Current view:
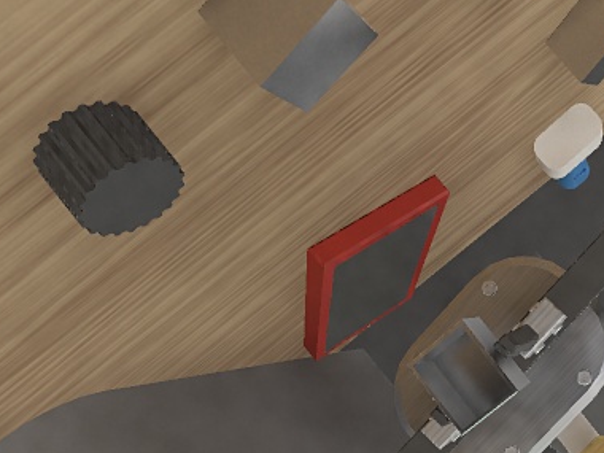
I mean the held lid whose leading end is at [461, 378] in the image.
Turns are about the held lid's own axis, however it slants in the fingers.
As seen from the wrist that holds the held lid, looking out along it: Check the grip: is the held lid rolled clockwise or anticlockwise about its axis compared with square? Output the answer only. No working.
Anticlockwise
